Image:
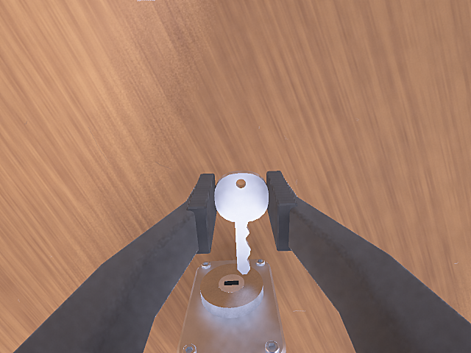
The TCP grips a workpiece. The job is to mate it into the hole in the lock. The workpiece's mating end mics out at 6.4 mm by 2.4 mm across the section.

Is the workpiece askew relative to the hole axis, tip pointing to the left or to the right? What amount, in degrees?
Left, 1°

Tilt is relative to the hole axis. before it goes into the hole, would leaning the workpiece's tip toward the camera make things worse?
no

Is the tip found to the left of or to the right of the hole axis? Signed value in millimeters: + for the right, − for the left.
6

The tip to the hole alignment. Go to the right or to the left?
Left

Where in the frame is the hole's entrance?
(231, 283)

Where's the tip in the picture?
(244, 272)

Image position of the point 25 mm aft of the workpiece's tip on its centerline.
(242, 227)

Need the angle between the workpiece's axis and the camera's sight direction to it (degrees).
48°

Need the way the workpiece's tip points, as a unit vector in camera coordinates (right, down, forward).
[0.04, 0.93, 0.36]

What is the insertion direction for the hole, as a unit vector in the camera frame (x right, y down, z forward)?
[0.06, 0.95, 0.30]

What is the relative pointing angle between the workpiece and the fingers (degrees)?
90°

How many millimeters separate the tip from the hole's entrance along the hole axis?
5 mm

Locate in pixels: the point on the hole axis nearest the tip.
(230, 274)

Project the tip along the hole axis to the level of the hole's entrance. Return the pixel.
(245, 281)

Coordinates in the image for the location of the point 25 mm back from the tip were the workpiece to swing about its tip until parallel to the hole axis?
(241, 225)
